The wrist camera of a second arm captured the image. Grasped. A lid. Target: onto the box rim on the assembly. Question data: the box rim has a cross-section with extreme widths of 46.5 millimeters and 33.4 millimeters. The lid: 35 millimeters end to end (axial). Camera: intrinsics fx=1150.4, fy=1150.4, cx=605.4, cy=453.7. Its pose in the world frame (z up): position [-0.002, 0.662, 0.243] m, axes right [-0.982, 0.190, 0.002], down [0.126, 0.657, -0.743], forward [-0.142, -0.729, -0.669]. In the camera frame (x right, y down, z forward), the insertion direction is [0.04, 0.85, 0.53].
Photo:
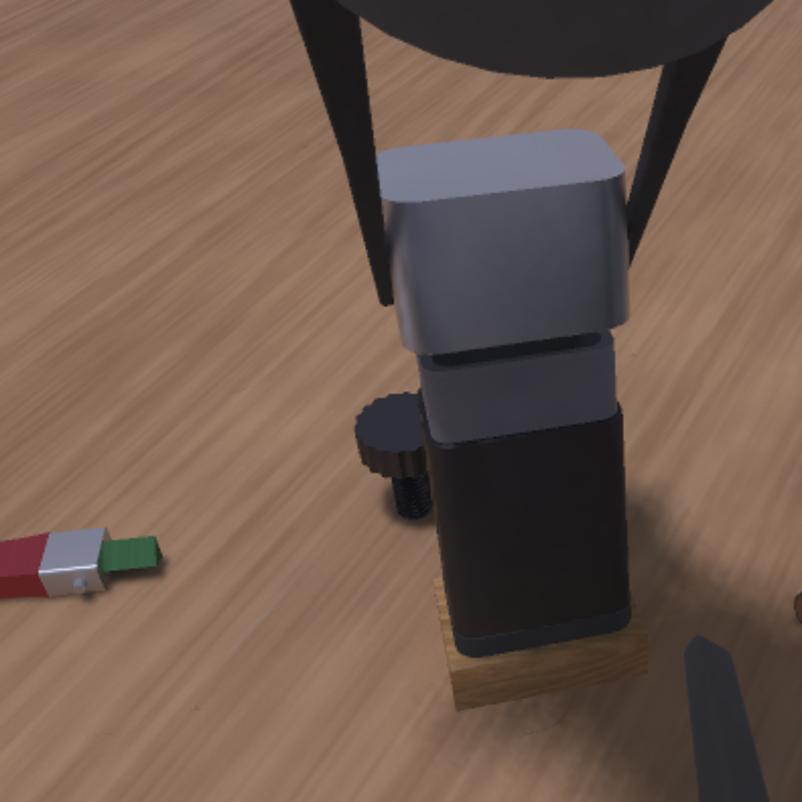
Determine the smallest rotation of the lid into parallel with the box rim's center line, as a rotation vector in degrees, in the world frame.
[0, 0, 0]

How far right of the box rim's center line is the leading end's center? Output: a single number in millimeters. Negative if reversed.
0.1

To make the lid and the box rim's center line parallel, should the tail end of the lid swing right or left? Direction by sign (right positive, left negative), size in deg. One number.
0

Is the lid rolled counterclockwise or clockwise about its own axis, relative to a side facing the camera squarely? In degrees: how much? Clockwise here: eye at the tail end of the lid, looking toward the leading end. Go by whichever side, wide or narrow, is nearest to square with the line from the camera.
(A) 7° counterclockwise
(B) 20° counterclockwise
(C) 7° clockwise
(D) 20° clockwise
A

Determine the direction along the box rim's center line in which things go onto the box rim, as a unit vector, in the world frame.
[-0.01, 0.18, -0.98]

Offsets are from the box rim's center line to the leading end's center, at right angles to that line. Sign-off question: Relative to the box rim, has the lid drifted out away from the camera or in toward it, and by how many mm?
In toward the camera, 9.0 mm

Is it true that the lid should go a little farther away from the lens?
Yes

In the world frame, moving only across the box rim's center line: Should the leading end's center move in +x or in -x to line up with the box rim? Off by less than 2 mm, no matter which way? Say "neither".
neither

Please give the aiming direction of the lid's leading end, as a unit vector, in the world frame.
[-0.01, 0.18, -0.98]

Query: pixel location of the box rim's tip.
(510, 330)

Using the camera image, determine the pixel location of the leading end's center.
(508, 307)

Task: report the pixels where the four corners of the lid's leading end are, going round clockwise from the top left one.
(390, 289), (598, 262), (638, 326), (404, 359)

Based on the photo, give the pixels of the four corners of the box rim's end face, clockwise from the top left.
(410, 315), (587, 291), (618, 346), (423, 374)

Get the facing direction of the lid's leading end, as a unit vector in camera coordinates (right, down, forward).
[0.04, 0.85, 0.53]

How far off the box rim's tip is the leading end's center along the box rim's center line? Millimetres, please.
10.2 mm

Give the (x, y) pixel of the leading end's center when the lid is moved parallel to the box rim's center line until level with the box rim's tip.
(512, 346)

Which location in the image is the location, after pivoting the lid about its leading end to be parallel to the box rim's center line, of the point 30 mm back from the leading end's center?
(497, 183)
